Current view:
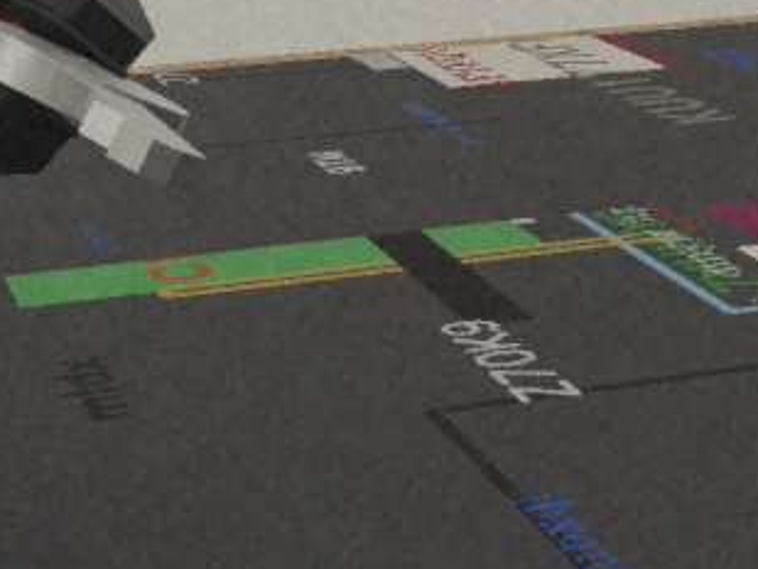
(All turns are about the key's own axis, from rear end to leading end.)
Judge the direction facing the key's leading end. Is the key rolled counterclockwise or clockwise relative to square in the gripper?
counterclockwise
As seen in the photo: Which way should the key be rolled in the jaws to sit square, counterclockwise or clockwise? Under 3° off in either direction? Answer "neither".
clockwise
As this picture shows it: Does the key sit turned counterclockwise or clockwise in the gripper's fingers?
counterclockwise
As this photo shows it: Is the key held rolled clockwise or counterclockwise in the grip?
counterclockwise
